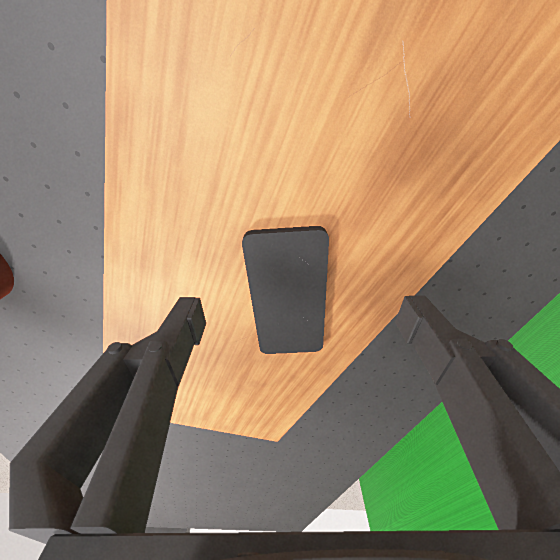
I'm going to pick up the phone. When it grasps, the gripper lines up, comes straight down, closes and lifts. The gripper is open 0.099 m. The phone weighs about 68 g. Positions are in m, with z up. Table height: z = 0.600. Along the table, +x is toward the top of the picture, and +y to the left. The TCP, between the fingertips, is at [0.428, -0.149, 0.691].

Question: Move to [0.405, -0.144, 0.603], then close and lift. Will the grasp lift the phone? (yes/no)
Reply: yes

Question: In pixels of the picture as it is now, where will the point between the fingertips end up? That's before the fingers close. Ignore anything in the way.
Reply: [286, 259]

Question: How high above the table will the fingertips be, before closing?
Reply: 0.003 m

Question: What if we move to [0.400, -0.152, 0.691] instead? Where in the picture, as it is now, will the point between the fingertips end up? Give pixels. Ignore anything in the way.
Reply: [304, 345]

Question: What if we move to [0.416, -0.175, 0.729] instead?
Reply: [371, 393]
